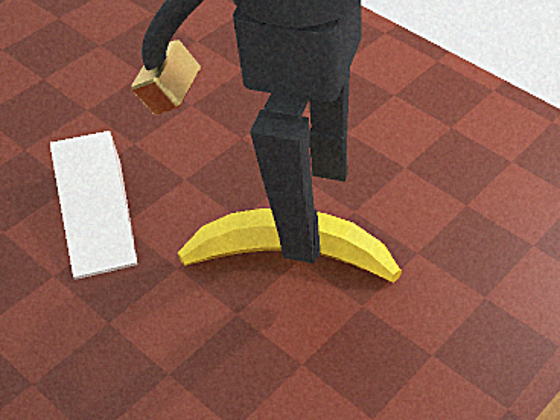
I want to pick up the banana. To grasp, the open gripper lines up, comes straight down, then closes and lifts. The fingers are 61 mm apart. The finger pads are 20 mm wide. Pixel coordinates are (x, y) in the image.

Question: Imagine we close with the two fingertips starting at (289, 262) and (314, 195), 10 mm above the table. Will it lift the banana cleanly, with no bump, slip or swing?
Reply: Yes
